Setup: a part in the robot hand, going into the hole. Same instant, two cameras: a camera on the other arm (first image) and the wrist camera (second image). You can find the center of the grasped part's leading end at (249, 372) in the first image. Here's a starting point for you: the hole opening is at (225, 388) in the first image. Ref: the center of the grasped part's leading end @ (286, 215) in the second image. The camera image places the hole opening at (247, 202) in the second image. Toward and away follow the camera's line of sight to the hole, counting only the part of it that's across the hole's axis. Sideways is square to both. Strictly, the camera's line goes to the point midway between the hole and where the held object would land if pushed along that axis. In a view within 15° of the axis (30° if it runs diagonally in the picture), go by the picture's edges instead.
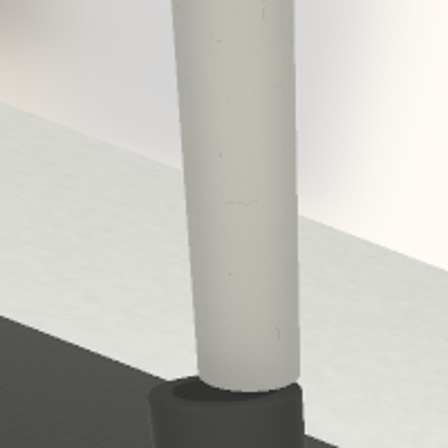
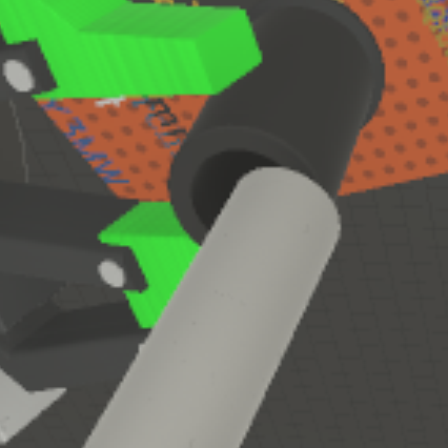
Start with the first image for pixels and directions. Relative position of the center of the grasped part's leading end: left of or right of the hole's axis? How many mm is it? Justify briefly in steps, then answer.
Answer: Tip at (249, 372), hole at (225, 388)
Gap along the axis ≈ 1.4 mm
Pushed straight in, it lands at (250, 381)
Its miss has a component of 25.3 px right
Scale that way ≈ 7.0 px/mm
Offset = 25.3 / 7.0 = 3.6 mm
=> Right, 3.6 mm

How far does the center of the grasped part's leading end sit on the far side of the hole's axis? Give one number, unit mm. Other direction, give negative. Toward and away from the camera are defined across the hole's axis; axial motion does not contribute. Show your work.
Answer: The first image: tip at (249, 372), hole at (225, 388)
The second image: tip at (286, 215), hole at (247, 202)
Let g be the gap along the axis, d the offset away from the first image's camera, and s the offset to the right in the first image
s ≈ 3.6 mm
In the first image it looks 2.3 mm out along the axis: 0.97 g + 0.24 d = 2.3
In the second image it looks -0.9 mm out along the axis: 0.52 g - 0.74 d + 0.43 s = -0.9
Solving: g = 1.3 mm, d = 4.2 mm
=> 4.2

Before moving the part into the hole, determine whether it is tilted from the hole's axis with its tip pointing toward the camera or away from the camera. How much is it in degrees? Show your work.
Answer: If it were straight, the part would be seen about 77° from end-on
It's seen about 68° from end-on
Its tail end leans 77 - 68 = 9° toward the camera, so its tip points away from the camera
=> Away, 9°

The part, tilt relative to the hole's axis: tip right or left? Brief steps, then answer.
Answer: Tip at (249, 372)
30 mm back along its center line: (240, 168)
If it were straight, that would be at (233, 164)
The difference has a component of 7.0 px right
At about 7.56 px/mm, that's 7.0 / 7.56 = 0.9 mm
Its tail end leans asin(0.9 / 30) = 2° that way, so its tip points left
=> Left

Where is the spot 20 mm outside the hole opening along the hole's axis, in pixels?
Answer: (213, 250)

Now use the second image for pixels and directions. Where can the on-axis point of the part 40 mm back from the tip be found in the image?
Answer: (184, 410)

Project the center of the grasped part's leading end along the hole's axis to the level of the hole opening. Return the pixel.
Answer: (288, 210)

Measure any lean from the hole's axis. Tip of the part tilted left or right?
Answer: Right

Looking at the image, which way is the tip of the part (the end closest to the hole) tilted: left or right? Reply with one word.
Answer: right

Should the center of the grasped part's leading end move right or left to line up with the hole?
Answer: Left

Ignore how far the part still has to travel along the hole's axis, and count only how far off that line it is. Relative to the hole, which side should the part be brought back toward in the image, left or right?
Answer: Left
